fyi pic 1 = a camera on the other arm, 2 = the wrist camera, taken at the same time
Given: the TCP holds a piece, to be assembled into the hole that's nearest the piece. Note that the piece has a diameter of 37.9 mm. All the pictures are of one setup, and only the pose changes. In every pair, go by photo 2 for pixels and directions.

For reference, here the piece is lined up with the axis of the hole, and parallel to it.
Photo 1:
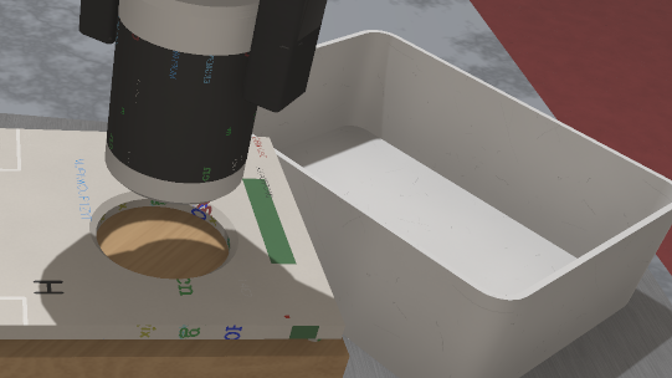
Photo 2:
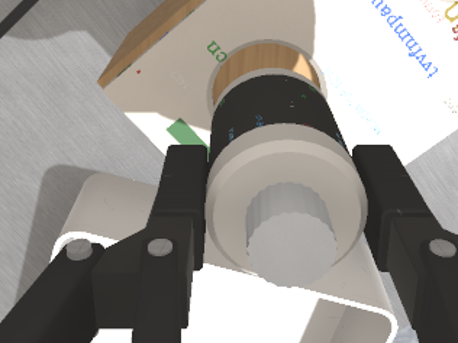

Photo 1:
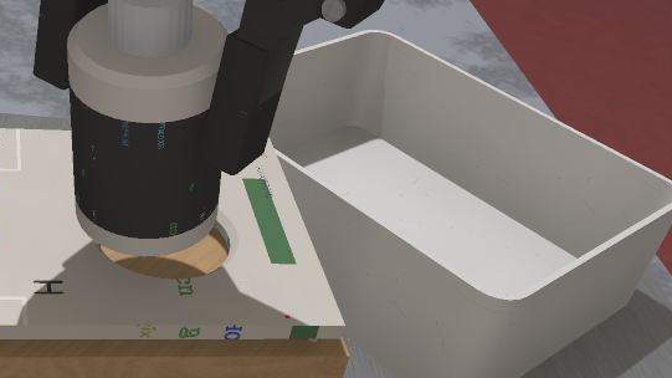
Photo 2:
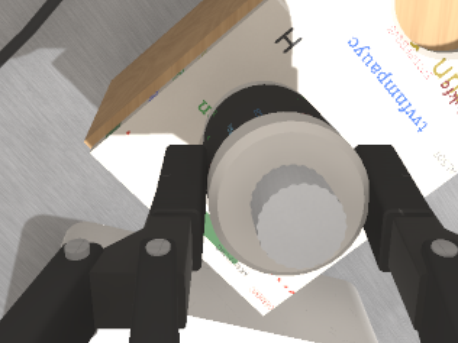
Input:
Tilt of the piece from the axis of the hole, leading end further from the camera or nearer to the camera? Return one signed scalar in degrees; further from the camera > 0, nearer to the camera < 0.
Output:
7.7
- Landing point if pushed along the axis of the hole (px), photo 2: (256, 120)
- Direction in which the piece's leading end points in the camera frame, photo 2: [-0.06, -0.16, 0.99]
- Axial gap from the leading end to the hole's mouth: 14 mm
